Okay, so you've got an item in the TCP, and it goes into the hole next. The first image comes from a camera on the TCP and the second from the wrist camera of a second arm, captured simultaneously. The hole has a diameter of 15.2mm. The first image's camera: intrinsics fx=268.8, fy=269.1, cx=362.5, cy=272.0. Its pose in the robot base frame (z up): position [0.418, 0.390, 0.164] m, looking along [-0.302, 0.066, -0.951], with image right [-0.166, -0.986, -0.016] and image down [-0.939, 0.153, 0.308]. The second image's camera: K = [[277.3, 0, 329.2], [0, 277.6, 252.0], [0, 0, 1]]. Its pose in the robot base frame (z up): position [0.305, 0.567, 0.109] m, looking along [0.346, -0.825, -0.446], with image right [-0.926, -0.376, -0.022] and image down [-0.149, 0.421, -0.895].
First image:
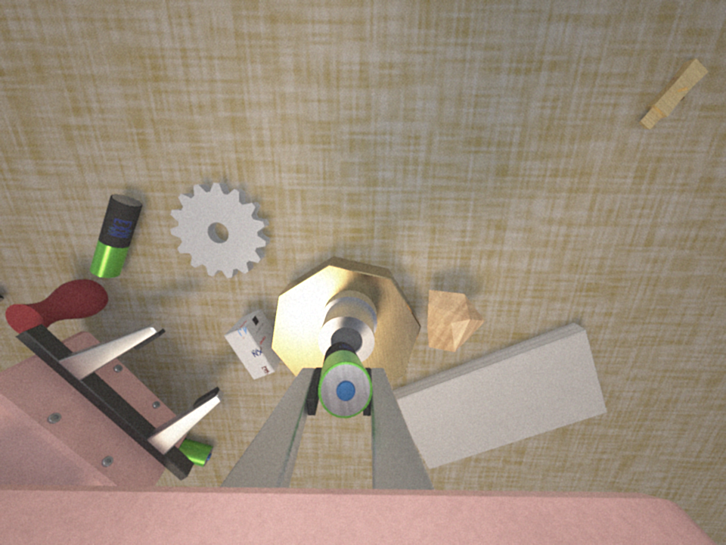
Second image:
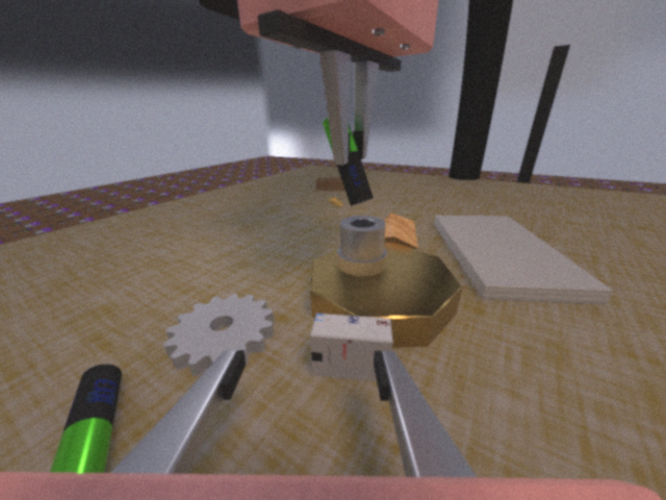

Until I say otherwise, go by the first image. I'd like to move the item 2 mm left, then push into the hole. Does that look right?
Not yet. That move goes the wrong way. Swing the item's tail end 3 degrees left and 27 degrees away from the camera, pivoting on its leading end. Shift the item 2 mm right. Then guide it straight in.
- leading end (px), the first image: (340,358)
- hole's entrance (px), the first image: (346,341)
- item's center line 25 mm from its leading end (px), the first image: (342,369)
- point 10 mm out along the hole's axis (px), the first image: (344,353)
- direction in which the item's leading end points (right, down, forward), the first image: [-0.11, 0.15, 0.98]
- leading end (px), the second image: (362,202)
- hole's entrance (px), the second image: (362,222)
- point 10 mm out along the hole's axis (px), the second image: (363,207)
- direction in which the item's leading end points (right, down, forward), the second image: [0.33, 0.94, 0.09]
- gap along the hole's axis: 13 mm
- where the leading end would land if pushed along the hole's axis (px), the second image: (361,223)
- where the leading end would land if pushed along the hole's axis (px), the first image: (342,341)
